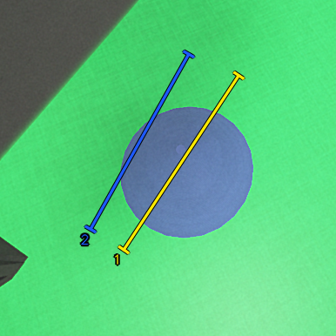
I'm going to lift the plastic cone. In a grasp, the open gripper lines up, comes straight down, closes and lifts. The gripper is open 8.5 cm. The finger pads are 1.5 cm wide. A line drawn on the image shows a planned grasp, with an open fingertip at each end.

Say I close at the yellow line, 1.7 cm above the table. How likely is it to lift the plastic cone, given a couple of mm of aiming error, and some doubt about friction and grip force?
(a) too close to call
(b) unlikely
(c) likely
b
